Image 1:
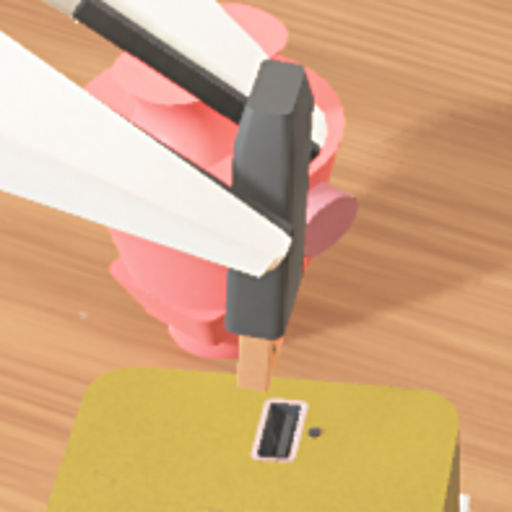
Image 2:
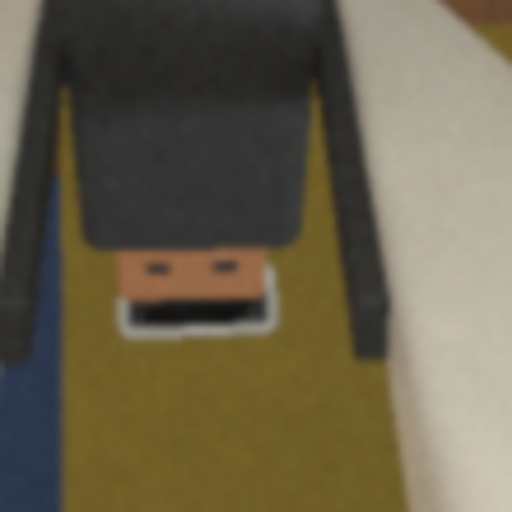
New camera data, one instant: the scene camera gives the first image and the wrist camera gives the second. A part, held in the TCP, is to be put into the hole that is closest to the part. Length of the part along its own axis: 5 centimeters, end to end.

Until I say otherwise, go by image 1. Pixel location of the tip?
(260, 364)
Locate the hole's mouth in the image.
(279, 430)
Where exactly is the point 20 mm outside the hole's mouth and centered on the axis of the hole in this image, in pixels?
(272, 327)
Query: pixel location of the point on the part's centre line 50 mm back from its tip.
(276, 88)
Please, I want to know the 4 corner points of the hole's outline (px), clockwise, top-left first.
(270, 402), (302, 404), (289, 459), (256, 456)
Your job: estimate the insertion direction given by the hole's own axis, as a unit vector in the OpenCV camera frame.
[-0.09, 0.72, 0.68]
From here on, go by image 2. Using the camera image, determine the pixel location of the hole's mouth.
(197, 299)
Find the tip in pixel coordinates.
(191, 274)
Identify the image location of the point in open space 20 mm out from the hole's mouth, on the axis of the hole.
(197, 209)
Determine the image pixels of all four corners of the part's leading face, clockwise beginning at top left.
(119, 251), (261, 248), (264, 298), (118, 301)
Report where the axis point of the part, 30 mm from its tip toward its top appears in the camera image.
(189, 79)
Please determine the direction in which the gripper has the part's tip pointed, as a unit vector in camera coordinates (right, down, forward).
[0.00, 0.65, 0.76]
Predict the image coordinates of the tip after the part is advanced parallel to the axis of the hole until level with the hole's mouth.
(191, 325)
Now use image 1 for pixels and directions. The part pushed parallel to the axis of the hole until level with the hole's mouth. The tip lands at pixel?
(264, 426)
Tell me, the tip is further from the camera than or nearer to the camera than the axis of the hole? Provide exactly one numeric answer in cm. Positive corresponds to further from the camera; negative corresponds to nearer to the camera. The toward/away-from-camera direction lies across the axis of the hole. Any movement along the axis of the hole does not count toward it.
0.11
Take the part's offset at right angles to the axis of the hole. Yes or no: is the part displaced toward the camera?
No
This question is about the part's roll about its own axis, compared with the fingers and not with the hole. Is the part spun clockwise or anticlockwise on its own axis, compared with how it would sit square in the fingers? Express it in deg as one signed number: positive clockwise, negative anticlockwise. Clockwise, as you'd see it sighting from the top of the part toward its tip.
-1
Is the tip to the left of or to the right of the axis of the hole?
Left
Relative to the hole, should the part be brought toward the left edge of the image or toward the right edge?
It should be brought toward the right edge.
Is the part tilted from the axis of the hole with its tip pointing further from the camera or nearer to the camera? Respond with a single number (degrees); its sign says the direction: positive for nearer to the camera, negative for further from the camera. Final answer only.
-1
